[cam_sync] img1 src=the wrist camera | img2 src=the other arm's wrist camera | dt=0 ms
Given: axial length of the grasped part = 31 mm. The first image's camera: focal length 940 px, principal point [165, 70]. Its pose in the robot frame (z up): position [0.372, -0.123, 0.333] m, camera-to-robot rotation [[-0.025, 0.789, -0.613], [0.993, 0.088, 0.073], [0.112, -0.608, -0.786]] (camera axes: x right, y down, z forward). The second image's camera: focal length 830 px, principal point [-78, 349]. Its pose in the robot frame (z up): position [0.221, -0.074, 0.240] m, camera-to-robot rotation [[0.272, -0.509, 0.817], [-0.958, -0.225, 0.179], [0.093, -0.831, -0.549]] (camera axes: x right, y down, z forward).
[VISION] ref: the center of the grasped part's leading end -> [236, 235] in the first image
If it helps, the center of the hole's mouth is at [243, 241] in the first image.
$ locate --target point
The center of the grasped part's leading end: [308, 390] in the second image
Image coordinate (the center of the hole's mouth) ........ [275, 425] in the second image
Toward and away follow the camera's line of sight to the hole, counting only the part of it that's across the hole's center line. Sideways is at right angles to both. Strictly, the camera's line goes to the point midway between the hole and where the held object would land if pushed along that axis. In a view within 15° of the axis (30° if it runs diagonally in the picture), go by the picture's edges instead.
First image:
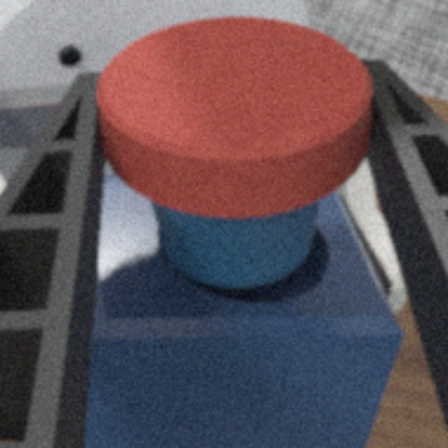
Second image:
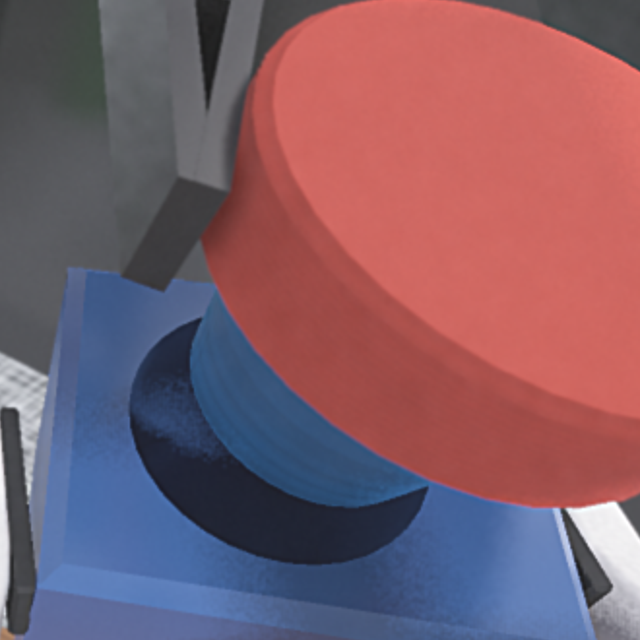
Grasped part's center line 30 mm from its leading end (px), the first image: [233, 81]
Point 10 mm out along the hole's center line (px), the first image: [253, 194]
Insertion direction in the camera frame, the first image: [-0.12, 0.86, 0.49]
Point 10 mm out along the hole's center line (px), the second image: [310, 371]
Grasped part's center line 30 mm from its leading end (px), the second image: [532, 184]
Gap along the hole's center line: 3.3 mm
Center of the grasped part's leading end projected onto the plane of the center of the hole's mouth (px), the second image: [297, 407]
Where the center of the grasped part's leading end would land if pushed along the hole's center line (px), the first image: [233, 250]
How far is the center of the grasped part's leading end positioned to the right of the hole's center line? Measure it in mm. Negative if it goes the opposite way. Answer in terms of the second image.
0.8
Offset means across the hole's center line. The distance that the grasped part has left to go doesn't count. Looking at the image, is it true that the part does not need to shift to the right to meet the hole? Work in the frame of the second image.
Yes
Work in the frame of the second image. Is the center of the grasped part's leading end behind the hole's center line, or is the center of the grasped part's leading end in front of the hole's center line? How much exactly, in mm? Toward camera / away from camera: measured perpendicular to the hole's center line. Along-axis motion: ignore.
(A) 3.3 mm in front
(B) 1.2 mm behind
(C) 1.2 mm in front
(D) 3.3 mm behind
D
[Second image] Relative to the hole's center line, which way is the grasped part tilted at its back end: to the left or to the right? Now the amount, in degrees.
Right, 9 degrees
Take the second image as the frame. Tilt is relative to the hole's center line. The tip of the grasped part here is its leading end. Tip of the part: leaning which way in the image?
Left
